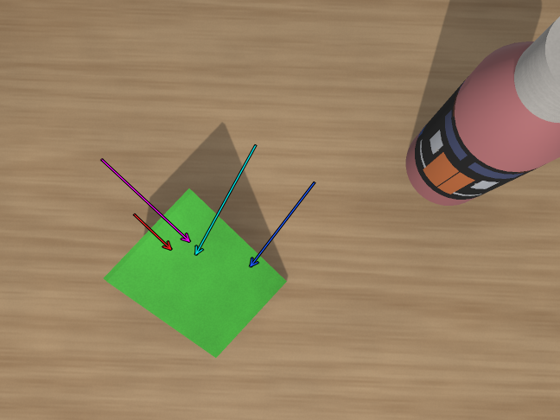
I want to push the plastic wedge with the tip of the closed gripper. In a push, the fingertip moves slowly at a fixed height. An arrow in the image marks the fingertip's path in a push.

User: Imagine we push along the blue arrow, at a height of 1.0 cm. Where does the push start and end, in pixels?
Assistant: From (314, 182) to (250, 265)

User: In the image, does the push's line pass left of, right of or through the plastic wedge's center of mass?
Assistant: Right of it

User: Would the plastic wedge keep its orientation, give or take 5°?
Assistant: No.
